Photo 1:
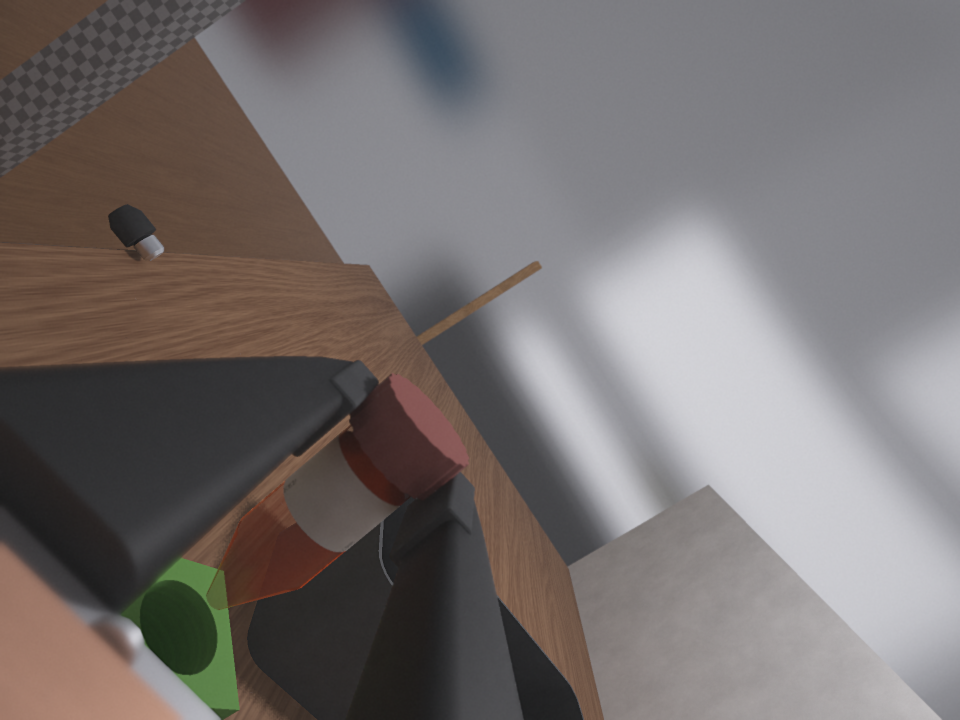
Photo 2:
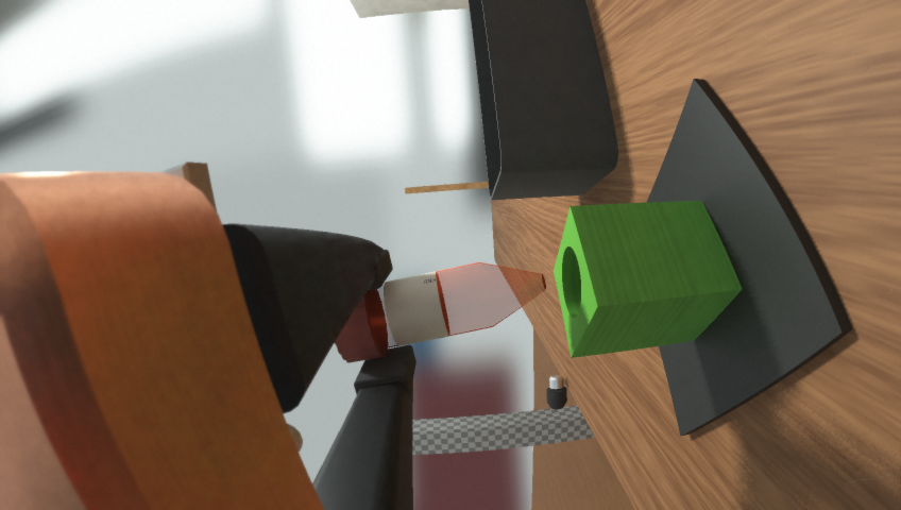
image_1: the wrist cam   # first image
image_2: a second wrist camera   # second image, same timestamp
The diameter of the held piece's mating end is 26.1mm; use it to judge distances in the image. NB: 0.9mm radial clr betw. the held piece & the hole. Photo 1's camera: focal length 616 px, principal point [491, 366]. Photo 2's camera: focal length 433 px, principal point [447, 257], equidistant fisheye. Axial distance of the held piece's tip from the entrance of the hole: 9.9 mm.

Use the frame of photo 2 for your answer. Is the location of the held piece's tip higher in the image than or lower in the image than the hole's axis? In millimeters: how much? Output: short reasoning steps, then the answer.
Tip at [543, 281], hole at [570, 281]
Gap along the axis ≈ 9.9 mm
Pushed straight in, it lands at [568, 279]
Its miss has a component of 2.3 px up in the image
Scale that way ≈ 2.54 px/mm
Offset = 2.3 / 2.54 = 0.9 mm
Answer: 0.9 mm higher
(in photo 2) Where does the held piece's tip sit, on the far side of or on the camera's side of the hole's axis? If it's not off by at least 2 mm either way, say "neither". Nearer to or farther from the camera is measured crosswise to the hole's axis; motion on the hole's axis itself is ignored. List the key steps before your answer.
Photo 2: tip at [543, 281], hole at [570, 281]
Photo 1: tip at [215, 599], hole at [180, 625]
Let g be the gap along the axis, d the offset away from photo 2's camera, and s the offset downward in photo 2
s ≈ -0.9 mm
In photo 2 it looks 10.7 mm out along the axis: 0.96 g + 0.26 d = 10.7
In photo 1 it looks -1.1 mm across the axis (down is positive): -0.45 d - 0.89 s = -1.1
Solving: g = 10.0 mm, d = 4.2 mm
Answer: far side
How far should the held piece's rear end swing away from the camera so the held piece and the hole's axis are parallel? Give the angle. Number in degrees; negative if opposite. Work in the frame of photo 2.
-2
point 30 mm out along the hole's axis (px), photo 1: [266, 572]
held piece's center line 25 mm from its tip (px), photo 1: [278, 546]
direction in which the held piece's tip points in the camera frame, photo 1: [-0.76, 0.64, 0.11]
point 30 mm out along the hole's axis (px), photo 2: [494, 288]
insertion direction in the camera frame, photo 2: [1.00, -0.07, -0.01]
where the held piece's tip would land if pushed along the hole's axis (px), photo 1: [188, 616]
